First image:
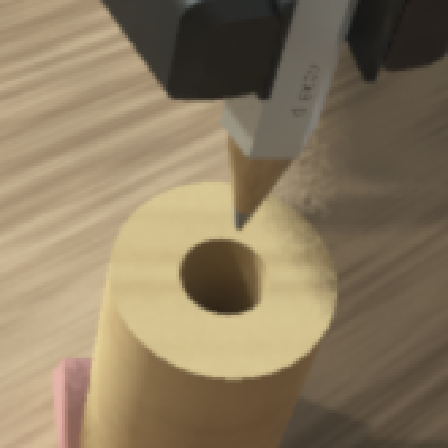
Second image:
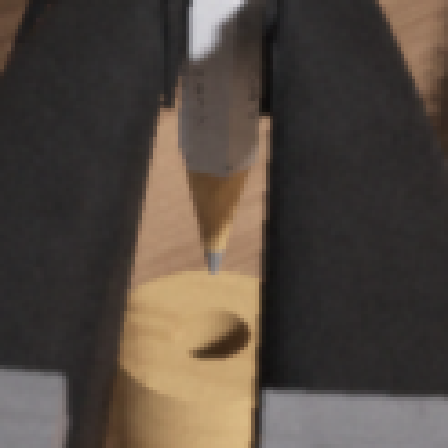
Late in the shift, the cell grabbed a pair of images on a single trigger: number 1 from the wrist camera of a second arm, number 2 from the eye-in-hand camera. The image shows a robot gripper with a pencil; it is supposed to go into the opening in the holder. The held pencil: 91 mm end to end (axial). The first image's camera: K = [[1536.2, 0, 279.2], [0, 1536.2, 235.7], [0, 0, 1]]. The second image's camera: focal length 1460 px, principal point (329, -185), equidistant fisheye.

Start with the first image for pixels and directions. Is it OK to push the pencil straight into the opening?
Yes. It's lined up and straight, so slide it straight in.
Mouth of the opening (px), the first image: (224, 276)
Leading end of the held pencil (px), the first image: (238, 226)
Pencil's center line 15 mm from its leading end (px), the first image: (269, 120)
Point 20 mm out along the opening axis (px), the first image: (262, 143)
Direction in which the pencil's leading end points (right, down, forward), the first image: [-0.18, 0.54, 0.82]
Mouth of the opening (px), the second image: (210, 333)
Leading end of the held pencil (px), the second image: (212, 272)
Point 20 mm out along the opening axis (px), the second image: (216, 177)
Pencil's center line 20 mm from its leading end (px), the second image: (219, 105)
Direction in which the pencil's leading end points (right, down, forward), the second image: [-0.07, 0.93, 0.37]
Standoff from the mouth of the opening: 0.008 m
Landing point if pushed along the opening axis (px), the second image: (210, 333)
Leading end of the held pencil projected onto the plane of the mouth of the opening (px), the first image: (224, 276)
